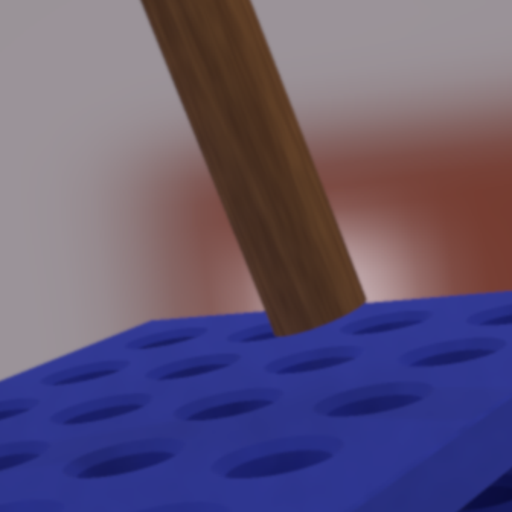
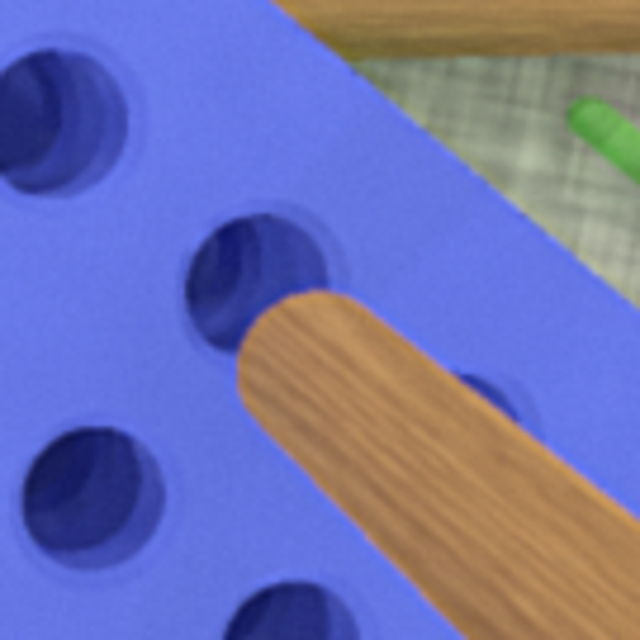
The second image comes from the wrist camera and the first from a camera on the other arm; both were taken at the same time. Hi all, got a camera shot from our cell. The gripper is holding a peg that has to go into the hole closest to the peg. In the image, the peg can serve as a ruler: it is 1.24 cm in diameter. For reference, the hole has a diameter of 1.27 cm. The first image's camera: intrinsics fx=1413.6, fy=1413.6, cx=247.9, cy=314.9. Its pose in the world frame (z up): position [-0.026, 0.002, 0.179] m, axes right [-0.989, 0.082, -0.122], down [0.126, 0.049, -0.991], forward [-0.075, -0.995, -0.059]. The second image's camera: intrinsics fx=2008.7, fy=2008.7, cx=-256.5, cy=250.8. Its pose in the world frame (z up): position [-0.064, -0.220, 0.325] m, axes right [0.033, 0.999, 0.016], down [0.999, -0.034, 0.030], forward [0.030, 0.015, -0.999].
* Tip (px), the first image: (320, 316)
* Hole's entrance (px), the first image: (373, 398)
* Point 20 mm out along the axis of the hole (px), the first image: (344, 243)
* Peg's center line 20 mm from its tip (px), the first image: (261, 167)
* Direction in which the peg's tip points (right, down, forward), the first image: [0.37, 0.91, 0.16]
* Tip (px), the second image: (311, 366)
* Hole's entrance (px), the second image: (263, 289)
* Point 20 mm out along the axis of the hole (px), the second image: (362, 323)
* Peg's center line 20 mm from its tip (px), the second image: (421, 464)
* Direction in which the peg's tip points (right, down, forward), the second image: [-0.11, -0.29, 0.95]
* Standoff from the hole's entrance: 12 mm
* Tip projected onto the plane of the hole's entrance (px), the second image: (258, 343)
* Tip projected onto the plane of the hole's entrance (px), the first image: (337, 405)

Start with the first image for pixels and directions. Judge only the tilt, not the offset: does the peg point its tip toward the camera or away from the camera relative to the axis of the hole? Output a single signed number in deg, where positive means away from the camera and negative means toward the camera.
1.1

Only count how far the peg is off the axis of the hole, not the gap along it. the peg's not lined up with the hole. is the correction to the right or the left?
to the right

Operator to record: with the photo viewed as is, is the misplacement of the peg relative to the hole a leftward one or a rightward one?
Leftward
